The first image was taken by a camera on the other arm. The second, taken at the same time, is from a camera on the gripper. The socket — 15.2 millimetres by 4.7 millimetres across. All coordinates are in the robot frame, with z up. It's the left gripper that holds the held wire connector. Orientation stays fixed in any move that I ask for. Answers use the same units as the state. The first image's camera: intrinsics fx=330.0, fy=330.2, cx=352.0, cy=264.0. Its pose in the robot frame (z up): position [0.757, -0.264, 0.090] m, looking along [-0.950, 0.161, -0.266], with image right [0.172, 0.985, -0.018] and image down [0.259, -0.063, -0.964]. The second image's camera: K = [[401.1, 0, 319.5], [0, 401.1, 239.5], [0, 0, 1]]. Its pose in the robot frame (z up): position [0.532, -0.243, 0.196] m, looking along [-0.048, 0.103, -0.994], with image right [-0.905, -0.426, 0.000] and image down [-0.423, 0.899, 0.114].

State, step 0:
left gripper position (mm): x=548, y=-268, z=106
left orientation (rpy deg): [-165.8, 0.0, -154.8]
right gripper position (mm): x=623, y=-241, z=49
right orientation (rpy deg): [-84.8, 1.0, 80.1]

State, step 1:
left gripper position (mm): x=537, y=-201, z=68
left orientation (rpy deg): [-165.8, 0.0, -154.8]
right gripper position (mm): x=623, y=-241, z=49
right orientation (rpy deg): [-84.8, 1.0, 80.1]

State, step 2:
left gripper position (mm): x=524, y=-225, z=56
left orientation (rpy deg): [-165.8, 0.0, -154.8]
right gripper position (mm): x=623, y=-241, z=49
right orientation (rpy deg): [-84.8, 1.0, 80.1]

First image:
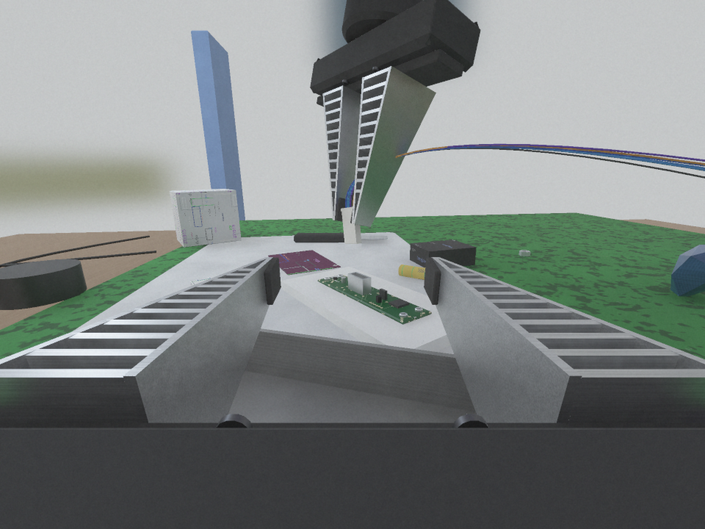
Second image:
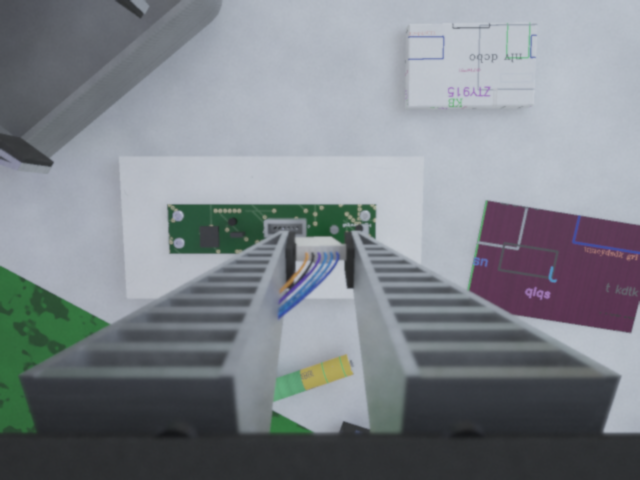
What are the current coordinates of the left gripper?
x=524, y=-225, z=56
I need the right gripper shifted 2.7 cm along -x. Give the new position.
x=596, y=-241, z=49
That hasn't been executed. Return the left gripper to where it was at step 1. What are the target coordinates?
x=537, y=-201, z=68
